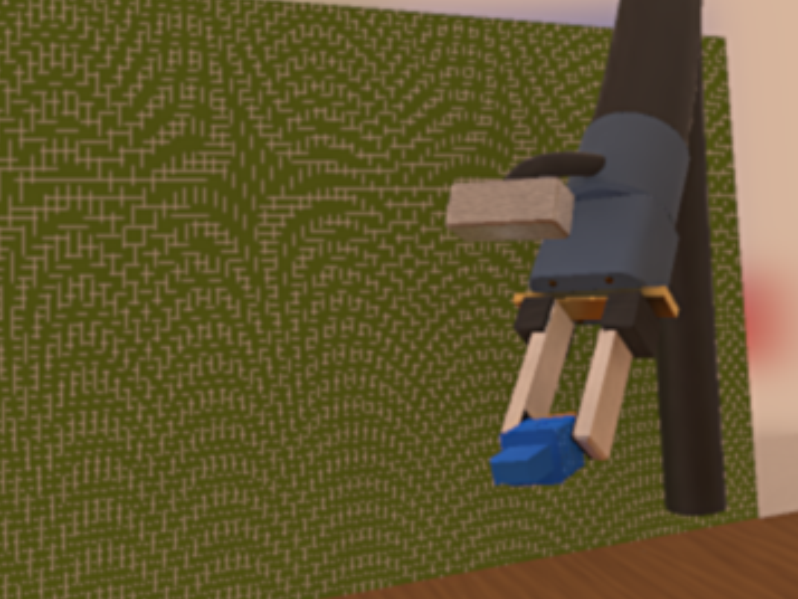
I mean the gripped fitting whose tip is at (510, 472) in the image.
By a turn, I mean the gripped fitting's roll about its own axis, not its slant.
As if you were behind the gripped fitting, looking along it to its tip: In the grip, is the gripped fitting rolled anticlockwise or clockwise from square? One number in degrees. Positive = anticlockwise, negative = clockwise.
-5
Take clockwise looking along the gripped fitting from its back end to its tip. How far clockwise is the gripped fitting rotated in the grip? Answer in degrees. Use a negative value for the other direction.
+5
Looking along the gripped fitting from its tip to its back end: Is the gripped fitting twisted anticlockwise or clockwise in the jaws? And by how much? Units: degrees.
5 degrees anticlockwise
